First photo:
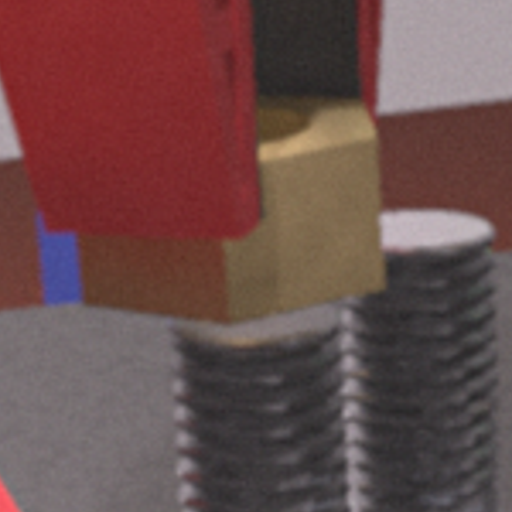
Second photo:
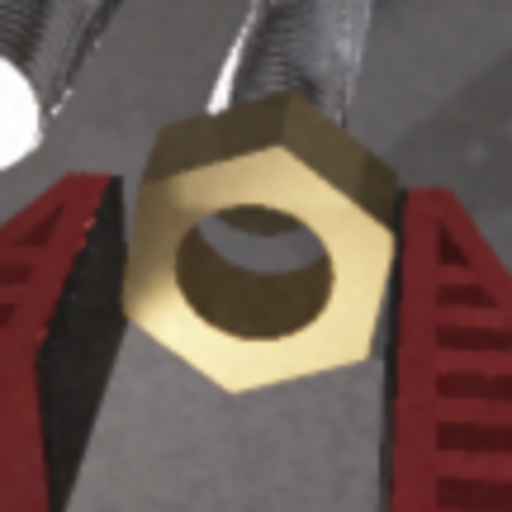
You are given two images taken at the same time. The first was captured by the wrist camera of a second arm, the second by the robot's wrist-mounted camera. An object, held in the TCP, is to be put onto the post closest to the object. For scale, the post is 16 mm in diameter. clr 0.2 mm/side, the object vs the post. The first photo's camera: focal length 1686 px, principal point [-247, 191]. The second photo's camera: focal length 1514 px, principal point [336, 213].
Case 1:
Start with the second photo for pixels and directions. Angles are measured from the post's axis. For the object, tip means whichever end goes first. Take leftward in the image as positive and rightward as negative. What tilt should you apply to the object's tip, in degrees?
-2°

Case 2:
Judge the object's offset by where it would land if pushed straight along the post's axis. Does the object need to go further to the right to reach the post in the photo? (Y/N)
N

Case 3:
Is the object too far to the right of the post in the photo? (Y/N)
Y

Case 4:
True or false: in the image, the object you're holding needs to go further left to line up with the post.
True

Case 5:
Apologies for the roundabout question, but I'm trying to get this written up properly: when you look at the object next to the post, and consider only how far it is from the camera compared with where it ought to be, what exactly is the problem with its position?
It's too far from the camera

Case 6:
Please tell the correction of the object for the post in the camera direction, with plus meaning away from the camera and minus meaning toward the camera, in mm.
-1.0 mm
